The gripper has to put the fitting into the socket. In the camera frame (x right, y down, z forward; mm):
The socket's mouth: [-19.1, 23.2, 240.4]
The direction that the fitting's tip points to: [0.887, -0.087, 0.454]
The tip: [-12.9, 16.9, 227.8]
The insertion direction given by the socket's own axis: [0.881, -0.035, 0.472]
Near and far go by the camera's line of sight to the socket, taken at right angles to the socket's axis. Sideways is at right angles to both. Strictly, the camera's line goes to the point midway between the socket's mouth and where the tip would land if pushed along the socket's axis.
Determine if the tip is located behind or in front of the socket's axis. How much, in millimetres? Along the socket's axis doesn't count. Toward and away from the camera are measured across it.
in front, 14.6 mm
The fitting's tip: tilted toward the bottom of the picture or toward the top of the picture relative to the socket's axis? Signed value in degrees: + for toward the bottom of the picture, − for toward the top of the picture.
-3
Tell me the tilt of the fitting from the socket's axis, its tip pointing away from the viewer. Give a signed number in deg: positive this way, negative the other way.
-1
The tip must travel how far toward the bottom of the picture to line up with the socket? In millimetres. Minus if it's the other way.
+4.7
